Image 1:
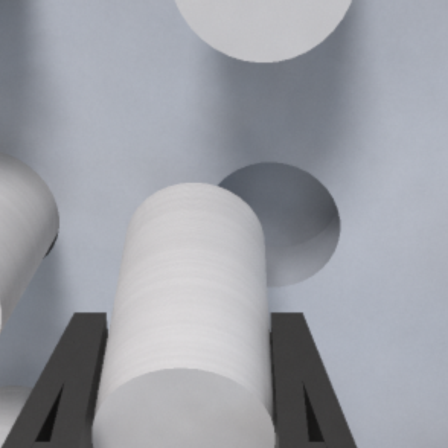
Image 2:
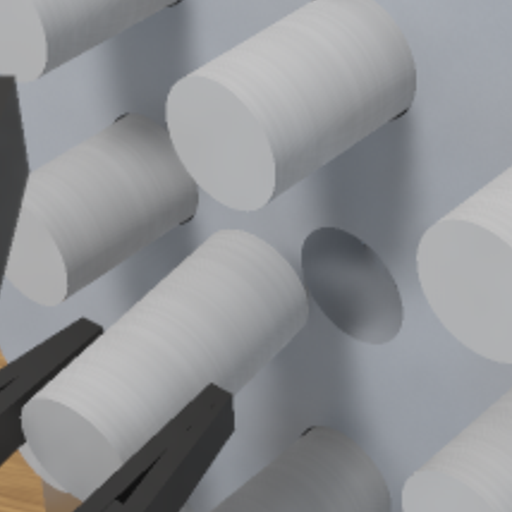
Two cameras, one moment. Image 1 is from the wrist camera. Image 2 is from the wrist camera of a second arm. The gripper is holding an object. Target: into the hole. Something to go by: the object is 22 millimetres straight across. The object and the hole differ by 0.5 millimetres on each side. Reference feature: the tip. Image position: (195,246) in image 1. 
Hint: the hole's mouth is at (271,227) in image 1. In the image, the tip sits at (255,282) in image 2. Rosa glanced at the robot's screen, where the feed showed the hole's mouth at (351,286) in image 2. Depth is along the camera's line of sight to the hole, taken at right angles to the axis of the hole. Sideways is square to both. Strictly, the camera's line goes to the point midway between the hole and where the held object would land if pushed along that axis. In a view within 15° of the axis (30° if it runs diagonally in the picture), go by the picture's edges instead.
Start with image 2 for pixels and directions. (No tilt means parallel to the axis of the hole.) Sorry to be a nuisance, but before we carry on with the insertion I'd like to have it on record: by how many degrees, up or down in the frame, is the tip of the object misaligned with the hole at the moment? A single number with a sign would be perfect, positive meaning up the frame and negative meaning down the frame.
+7°

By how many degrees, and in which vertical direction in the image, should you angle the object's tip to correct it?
7° down

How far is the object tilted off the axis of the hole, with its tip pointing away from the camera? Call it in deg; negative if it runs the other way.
1

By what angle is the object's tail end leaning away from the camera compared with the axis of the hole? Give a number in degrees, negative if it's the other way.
-1

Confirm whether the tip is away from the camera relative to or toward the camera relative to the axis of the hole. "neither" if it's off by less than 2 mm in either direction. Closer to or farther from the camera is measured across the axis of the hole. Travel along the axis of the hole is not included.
Away

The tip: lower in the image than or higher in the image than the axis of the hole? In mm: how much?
10.1 mm higher

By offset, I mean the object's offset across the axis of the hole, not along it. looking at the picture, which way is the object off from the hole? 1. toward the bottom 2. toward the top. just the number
2

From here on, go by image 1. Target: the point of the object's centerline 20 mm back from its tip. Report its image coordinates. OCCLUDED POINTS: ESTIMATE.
(190,317)

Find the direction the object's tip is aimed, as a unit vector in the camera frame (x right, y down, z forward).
[0.00, -0.60, 0.80]

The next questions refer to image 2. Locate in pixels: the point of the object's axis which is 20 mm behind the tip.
(181,353)

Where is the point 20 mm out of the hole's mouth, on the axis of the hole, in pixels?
(271,346)

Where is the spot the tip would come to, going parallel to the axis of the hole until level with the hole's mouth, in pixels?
(302,249)

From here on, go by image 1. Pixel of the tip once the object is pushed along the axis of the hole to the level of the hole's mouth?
(204,213)

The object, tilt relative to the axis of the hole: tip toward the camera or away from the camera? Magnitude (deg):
2 degrees toward
